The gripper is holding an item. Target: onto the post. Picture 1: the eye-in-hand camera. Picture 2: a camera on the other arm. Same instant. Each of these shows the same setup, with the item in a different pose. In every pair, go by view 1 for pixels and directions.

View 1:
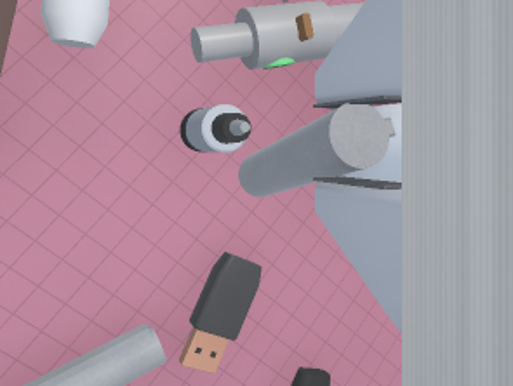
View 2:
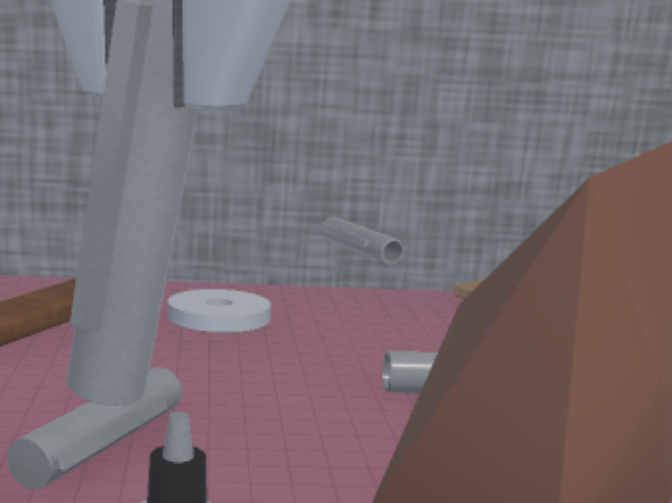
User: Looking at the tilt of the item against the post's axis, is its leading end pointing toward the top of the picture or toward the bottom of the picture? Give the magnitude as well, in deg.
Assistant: Down, 10.3 degrees

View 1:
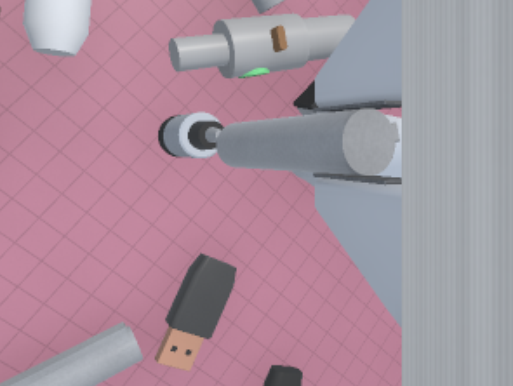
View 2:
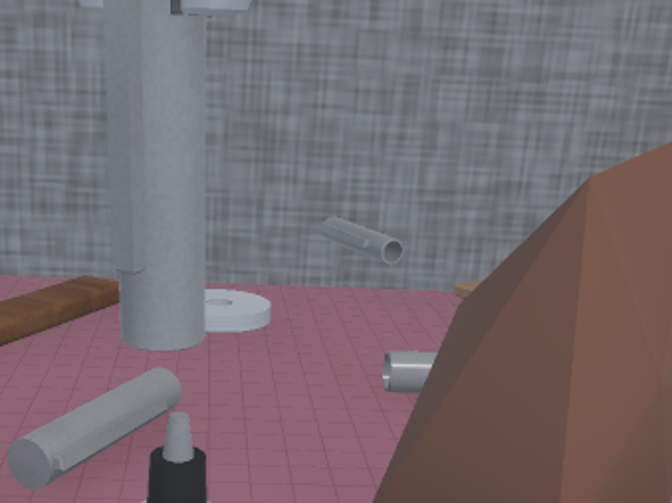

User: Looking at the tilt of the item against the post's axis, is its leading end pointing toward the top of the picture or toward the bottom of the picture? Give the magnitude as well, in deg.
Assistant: Down, 0.8 degrees

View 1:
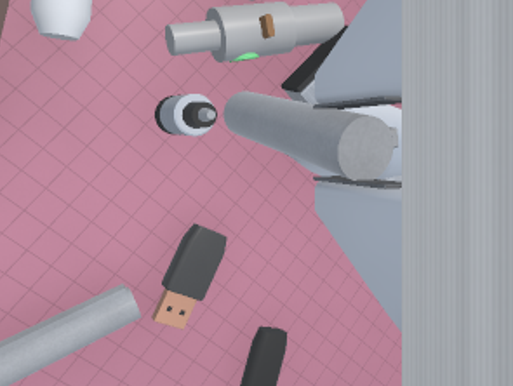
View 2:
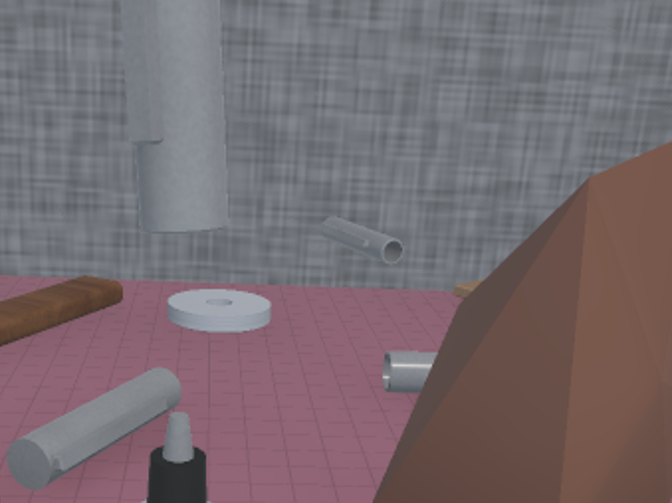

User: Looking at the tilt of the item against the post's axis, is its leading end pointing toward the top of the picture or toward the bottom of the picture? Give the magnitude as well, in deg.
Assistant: Up, 6.7 degrees
